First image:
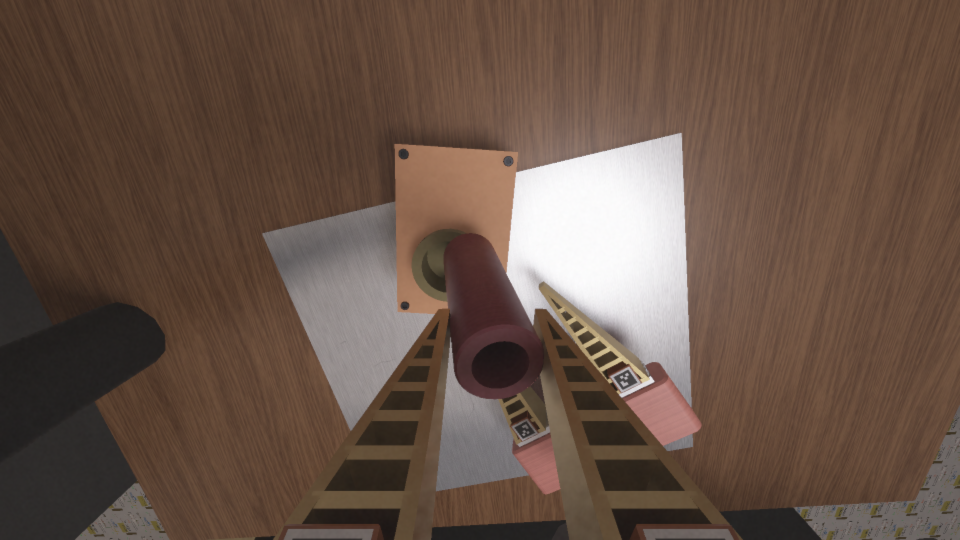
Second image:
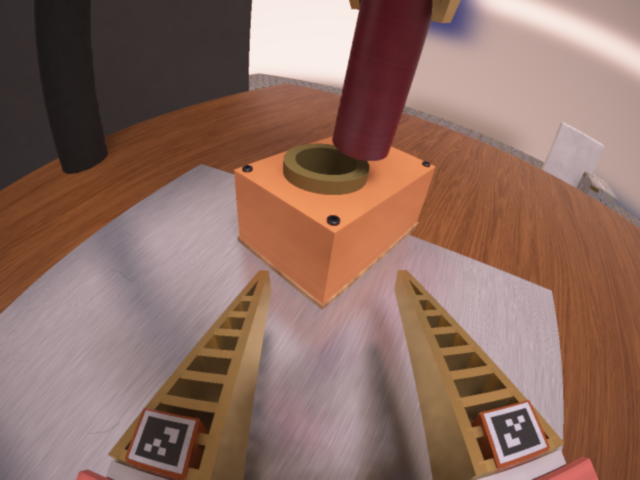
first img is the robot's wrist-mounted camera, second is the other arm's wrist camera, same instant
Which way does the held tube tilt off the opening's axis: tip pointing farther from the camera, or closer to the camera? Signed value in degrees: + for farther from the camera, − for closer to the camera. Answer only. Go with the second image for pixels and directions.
8.5
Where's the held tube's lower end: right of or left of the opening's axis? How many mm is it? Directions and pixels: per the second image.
17.2 mm right
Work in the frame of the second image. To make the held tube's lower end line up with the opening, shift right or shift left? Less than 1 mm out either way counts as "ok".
Left
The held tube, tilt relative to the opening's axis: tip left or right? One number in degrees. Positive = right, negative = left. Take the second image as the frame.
-3.9
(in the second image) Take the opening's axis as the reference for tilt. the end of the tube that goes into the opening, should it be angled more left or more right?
right
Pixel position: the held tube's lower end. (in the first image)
(469, 258)
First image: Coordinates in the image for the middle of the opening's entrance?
(448, 267)
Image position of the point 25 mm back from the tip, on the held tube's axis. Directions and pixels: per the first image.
(474, 275)
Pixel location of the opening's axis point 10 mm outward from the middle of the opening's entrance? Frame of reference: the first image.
(447, 272)
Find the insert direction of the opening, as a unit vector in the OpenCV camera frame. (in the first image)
[0.00, -0.32, 0.95]
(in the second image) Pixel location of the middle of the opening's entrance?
(326, 160)
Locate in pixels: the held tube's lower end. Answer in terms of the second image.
(360, 144)
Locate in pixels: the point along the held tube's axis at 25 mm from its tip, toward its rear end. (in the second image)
(372, 103)
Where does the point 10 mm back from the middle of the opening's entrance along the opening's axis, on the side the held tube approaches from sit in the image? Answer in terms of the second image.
(328, 143)
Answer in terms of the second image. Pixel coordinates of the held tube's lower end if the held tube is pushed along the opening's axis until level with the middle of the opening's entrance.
(357, 163)
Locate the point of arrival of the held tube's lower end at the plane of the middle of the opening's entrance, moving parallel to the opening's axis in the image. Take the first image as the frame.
(470, 252)
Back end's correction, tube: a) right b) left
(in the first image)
b
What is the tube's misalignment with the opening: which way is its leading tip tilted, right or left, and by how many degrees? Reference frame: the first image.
Left, 8.6 degrees
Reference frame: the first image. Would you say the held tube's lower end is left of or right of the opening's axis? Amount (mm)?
11.6 mm right
